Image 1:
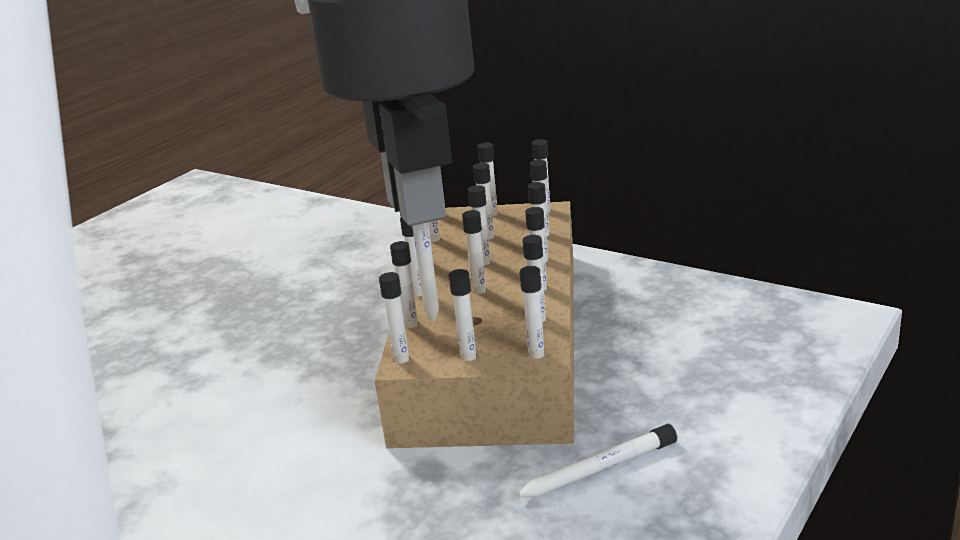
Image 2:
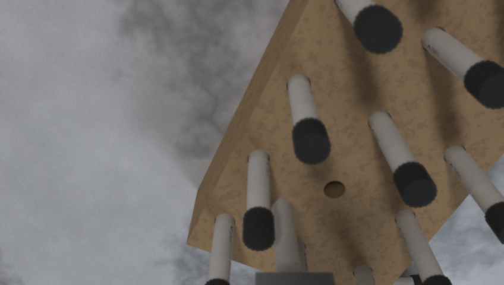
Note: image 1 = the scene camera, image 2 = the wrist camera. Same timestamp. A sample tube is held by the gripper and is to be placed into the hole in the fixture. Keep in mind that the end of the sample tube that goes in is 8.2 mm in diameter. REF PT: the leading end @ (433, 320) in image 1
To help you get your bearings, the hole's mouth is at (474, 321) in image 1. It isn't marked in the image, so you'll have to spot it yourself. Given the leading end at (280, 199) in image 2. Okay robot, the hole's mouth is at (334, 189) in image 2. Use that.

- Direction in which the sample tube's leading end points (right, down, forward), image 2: [0.00, -0.43, 0.90]
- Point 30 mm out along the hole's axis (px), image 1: (468, 273)
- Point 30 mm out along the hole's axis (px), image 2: (346, 236)
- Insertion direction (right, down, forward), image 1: [0.09, 0.88, 0.46]
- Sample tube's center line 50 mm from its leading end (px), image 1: (421, 235)
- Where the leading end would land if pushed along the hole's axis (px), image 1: (434, 331)
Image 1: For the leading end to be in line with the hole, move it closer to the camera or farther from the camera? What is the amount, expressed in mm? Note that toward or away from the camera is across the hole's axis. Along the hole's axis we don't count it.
Farther, 6.0 mm
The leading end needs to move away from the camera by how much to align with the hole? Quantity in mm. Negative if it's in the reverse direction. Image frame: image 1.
6.0
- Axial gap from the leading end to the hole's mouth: 7.0 mm
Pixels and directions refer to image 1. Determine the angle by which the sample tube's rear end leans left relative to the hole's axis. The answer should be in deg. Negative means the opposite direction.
0
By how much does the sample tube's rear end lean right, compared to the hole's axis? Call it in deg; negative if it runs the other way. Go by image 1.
0
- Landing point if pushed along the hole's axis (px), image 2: (280, 189)
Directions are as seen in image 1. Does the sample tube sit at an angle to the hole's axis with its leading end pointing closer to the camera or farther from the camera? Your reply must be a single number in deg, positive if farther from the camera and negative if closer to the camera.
-3
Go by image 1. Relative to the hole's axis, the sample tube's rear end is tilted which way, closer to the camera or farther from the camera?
Farther
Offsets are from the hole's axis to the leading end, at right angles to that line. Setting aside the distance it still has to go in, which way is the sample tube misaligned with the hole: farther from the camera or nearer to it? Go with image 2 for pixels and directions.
Nearer
